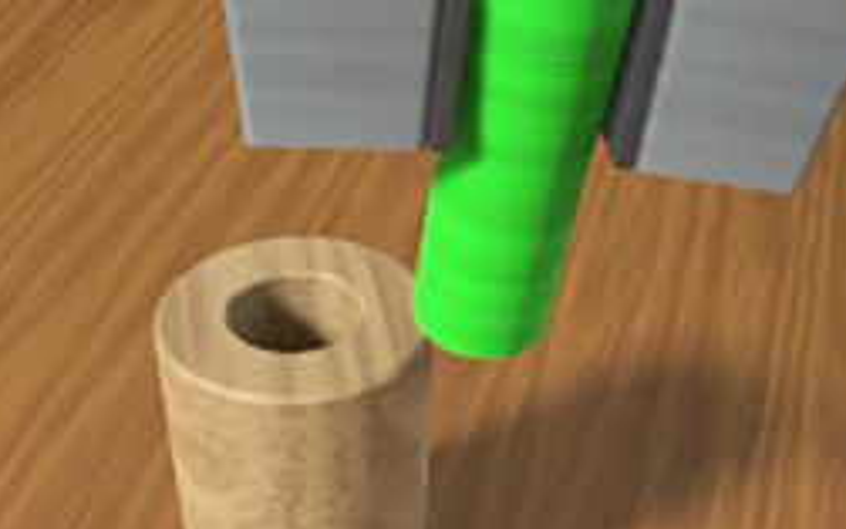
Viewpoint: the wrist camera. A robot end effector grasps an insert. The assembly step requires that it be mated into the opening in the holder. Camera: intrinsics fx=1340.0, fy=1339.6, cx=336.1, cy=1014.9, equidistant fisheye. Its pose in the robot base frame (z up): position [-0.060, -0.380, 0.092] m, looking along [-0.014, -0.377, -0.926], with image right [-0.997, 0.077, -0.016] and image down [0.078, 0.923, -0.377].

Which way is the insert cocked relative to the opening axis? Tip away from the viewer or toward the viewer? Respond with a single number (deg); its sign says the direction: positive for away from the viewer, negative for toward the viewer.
7
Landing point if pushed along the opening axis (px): (476, 359)
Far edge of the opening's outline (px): (297, 272)
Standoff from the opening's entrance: 4 mm

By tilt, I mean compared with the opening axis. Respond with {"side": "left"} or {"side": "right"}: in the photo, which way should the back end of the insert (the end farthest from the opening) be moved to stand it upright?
{"side": "left"}

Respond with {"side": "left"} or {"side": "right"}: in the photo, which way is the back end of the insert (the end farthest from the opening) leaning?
{"side": "right"}

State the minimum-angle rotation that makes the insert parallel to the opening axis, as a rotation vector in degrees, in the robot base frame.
[7, 4, 0]
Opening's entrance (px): (294, 310)
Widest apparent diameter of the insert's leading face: 134 px
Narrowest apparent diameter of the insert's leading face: 88 px
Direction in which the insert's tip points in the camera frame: [-0.06, 0.26, 0.96]

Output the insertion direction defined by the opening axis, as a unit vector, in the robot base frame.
[0.00, 0.00, -1.00]
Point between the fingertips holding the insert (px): (519, 114)
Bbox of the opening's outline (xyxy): [227, 272, 361, 351]

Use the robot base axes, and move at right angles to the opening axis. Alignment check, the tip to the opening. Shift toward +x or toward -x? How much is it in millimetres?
+x, 12 mm

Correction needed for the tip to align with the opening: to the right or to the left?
Left

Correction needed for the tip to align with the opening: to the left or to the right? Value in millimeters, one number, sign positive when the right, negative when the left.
-12

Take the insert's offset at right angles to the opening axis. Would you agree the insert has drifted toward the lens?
Yes

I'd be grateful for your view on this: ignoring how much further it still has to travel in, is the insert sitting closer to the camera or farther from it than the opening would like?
closer
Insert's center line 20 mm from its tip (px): (533, 63)
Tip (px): (480, 312)

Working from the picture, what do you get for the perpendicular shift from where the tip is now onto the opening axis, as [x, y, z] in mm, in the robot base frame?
[11.6, -6.3, 0.0]
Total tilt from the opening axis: 8°
